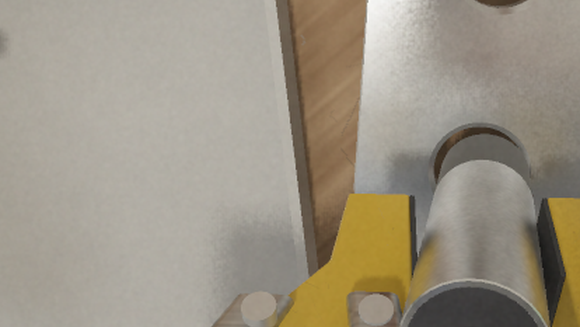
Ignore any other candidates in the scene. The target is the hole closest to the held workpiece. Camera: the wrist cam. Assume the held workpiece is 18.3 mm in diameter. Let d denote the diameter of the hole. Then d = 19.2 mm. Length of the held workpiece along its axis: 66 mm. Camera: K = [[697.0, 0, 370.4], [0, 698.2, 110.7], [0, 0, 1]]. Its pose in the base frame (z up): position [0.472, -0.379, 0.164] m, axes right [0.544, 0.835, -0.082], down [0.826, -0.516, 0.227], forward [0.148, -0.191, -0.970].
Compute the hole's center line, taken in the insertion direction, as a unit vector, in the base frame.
[0.00, 0.00, -1.00]
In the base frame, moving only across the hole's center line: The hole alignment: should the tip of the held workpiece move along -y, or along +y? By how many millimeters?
-y, 0.8 mm
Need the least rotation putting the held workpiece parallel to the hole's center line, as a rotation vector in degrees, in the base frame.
[-5, 3, 0]
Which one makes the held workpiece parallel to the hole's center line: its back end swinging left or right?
Right
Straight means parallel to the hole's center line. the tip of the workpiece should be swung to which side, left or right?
left
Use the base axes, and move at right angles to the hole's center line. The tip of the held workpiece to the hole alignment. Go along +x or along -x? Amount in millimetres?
-x, 0.5 mm
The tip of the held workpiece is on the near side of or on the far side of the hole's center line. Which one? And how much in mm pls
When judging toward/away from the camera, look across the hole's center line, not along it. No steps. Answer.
Far side, 0.3 mm
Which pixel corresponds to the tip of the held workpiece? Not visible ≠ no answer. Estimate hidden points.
(484, 176)
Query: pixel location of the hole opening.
(479, 172)
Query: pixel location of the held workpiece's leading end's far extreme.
(494, 217)
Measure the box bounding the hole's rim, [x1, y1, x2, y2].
[433, 128, 525, 214]
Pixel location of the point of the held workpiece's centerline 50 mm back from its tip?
(477, 291)
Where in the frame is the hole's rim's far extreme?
(489, 213)
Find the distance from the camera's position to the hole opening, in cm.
14.9 cm
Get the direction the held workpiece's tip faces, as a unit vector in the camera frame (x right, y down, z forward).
[0.18, -0.23, 0.96]
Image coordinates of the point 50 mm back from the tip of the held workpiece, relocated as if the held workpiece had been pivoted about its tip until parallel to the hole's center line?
(512, 292)
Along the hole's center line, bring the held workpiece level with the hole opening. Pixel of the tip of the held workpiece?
(483, 172)
